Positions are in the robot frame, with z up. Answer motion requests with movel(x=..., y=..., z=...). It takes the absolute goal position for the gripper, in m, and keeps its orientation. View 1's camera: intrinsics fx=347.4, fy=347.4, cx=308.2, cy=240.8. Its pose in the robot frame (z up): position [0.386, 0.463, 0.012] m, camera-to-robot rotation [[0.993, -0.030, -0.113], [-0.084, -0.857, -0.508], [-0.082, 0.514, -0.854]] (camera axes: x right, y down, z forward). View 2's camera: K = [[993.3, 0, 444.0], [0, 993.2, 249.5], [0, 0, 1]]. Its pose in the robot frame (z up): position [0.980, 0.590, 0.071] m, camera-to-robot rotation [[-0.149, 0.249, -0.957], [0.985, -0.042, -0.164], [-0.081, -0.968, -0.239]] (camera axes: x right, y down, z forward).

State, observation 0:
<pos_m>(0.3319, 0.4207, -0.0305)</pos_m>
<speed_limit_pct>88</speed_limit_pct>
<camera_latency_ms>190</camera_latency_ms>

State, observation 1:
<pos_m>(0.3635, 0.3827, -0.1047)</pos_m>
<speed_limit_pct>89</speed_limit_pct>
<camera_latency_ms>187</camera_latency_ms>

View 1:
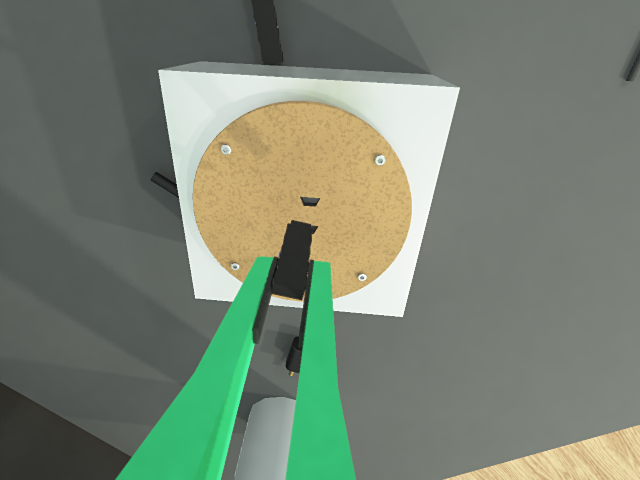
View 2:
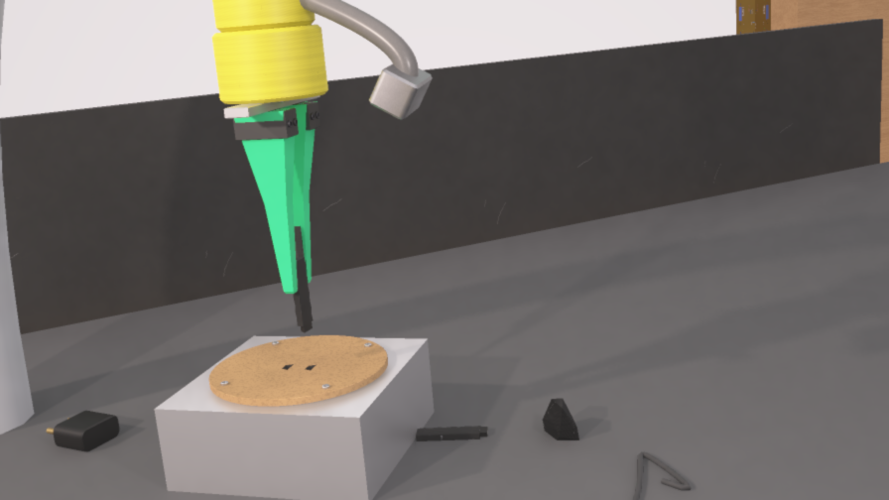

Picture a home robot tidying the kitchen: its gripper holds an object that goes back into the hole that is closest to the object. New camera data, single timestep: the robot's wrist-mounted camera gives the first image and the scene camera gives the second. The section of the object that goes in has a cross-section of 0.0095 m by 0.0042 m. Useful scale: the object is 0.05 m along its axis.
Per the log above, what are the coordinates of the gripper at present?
(0.3635, 0.3827, -0.1047)

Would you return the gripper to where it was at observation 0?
movel(x=0.3319, y=0.4207, z=-0.0305)
